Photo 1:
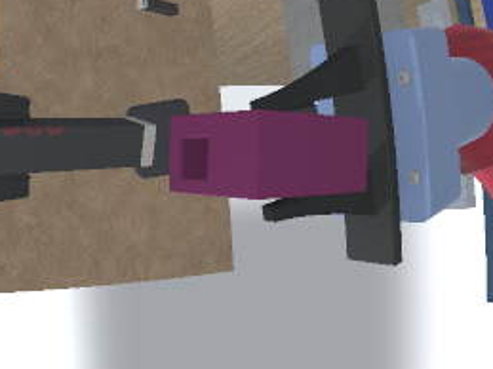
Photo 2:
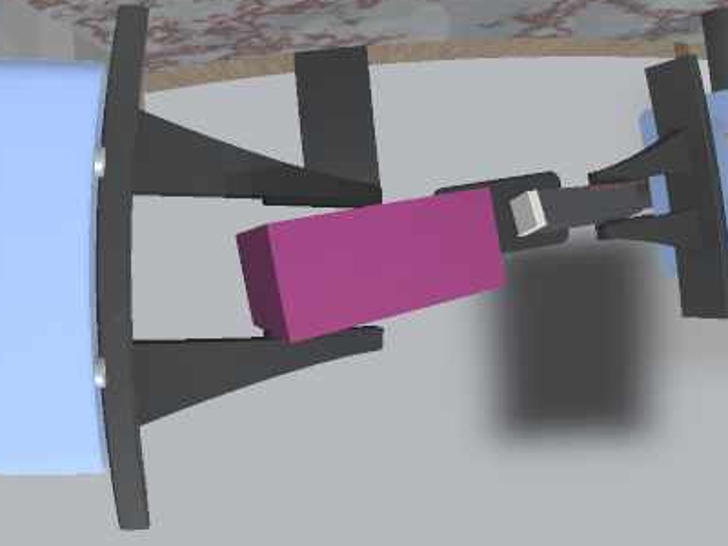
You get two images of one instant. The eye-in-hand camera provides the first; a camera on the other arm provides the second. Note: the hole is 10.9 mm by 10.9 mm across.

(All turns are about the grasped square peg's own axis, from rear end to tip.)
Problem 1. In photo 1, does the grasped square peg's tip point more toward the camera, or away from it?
away
